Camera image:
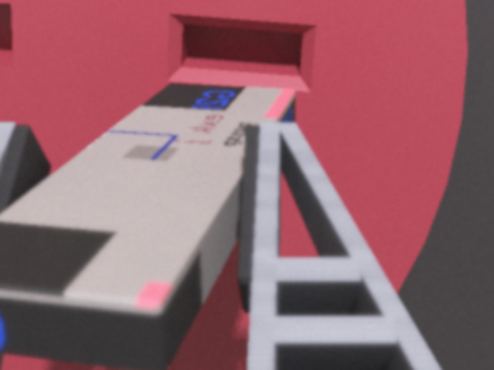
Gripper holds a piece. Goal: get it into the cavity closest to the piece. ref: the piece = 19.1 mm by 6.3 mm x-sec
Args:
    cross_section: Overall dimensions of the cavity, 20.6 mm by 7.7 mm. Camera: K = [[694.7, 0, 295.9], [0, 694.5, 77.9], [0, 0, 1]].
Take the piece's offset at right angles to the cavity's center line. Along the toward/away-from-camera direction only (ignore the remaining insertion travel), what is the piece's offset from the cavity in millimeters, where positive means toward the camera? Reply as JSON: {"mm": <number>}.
{"mm": -3.9}
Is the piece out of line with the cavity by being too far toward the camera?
No
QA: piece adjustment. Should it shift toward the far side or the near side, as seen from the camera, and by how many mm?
Near side, 3.9 mm
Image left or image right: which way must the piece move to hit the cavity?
Image left
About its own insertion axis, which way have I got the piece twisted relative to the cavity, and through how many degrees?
Counterclockwise, through 5 degrees.
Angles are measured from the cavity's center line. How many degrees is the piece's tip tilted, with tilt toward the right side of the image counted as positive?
10°
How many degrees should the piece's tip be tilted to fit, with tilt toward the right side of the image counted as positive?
-10°
